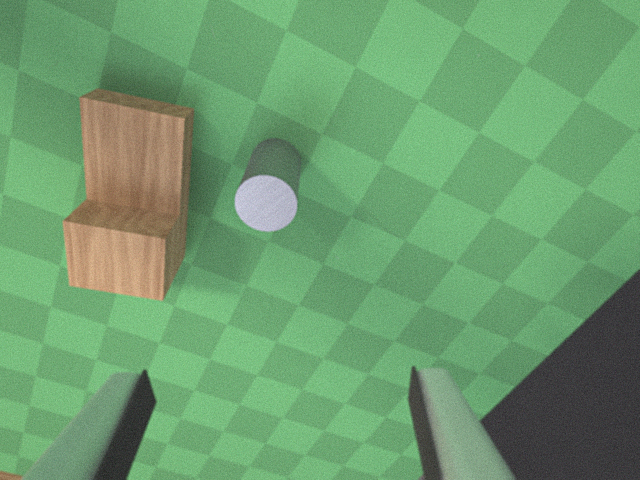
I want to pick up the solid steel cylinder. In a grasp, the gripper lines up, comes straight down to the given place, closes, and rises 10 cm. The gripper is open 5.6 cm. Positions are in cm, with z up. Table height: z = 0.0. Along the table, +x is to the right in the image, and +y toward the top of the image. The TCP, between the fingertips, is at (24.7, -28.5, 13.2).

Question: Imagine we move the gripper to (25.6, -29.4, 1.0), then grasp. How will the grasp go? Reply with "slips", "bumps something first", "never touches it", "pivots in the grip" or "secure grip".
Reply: bumps something first
